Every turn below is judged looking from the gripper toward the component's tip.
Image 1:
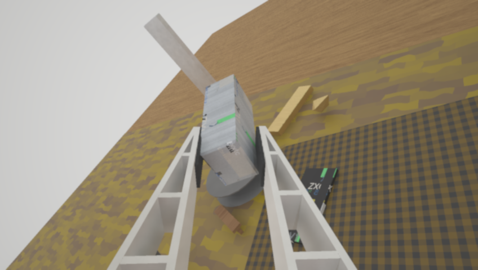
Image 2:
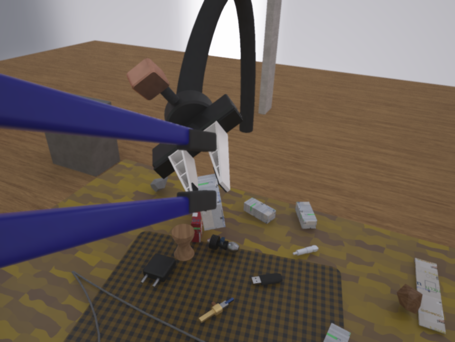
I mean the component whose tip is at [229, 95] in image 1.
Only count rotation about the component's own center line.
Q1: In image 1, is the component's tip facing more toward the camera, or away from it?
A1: away
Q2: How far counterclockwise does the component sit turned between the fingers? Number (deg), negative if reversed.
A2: 27
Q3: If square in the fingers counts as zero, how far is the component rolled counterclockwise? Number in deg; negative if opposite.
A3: 27
